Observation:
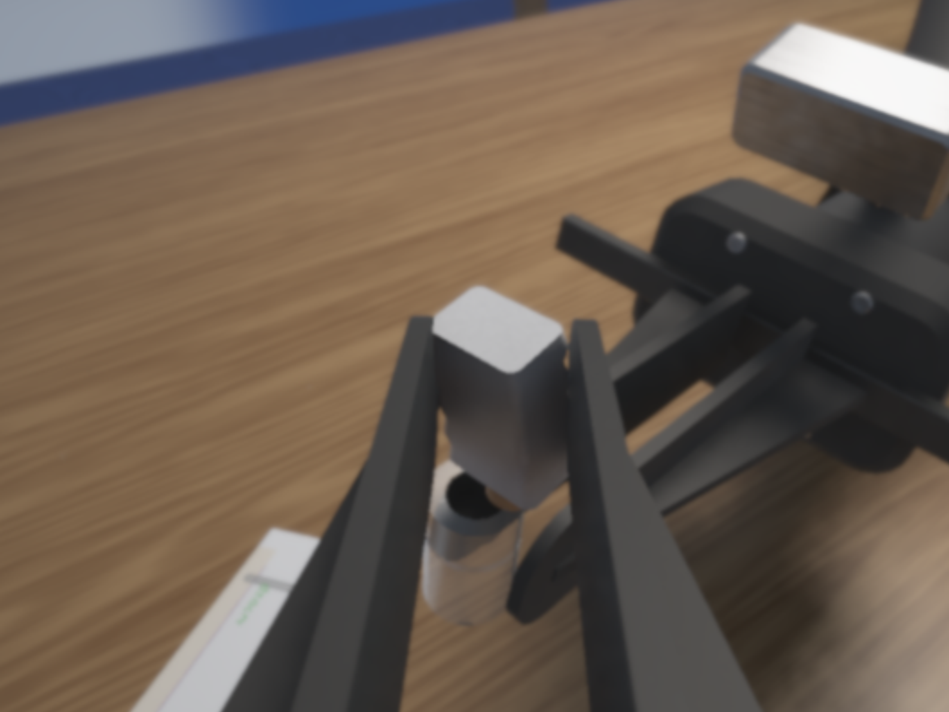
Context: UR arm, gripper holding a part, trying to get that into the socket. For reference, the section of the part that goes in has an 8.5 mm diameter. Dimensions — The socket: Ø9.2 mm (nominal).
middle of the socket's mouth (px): (476, 493)
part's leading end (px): (515, 487)
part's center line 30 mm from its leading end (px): (494, 332)
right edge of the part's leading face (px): (543, 487)
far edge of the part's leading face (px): (517, 465)
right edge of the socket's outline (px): (507, 497)
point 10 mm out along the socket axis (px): (480, 447)
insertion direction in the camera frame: [-0.08, 0.80, 0.60]
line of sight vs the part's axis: 38°
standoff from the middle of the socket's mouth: 2.6 mm
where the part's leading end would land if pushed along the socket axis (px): (514, 499)
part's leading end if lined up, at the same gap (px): (477, 482)
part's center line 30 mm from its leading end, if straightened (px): (536, 329)

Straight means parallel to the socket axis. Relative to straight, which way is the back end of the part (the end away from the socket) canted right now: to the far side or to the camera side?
Camera side

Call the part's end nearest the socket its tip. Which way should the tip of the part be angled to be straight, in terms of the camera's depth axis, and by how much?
Toward the camera, 2°

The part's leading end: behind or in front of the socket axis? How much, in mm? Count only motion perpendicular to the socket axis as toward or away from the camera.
in front, 0.2 mm

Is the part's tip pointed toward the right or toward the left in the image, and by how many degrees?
Toward the right, 10°
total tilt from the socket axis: 10°
